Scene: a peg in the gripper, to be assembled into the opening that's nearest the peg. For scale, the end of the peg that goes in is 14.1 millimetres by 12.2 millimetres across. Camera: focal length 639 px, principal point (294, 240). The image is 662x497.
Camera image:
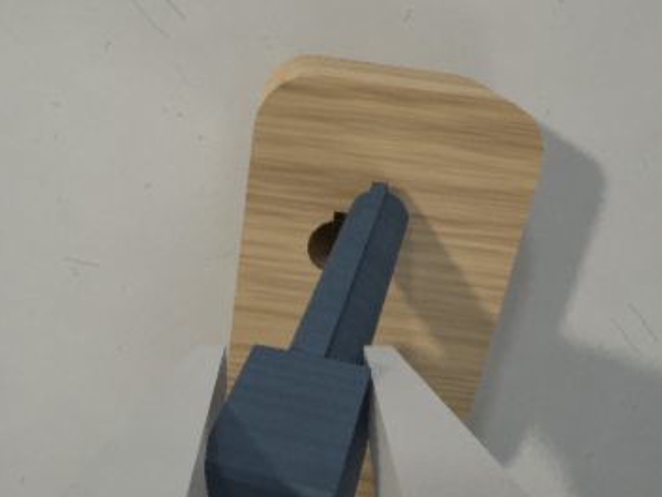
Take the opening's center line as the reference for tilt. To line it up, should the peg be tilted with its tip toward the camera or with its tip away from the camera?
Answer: Tilt it 9° with its tip away from the camera.

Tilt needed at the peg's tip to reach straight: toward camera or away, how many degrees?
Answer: Away, 9°

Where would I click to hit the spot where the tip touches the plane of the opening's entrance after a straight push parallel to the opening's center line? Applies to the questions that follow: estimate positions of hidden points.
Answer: (377, 211)

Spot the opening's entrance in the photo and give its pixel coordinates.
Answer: (336, 247)

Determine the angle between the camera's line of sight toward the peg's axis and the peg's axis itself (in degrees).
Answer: 35°

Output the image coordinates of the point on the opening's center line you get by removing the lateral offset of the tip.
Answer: (337, 252)

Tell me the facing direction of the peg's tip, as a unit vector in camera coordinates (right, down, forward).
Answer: [0.30, -0.57, 0.77]

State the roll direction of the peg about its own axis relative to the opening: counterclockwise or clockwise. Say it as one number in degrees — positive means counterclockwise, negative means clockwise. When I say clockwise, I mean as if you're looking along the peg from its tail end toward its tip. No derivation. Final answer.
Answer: 8

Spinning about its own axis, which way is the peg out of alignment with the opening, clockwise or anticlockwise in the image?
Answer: It's out anticlockwise.

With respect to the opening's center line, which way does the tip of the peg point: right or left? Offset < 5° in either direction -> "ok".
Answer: right

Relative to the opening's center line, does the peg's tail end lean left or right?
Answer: left

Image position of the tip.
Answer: (379, 215)

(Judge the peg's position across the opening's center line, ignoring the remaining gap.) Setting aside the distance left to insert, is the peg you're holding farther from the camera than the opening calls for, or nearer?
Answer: Nearer

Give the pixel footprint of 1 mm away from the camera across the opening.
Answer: 4.3

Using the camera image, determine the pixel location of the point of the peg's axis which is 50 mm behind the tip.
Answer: (311, 400)

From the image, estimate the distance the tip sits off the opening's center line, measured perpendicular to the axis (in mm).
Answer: 11.8 mm
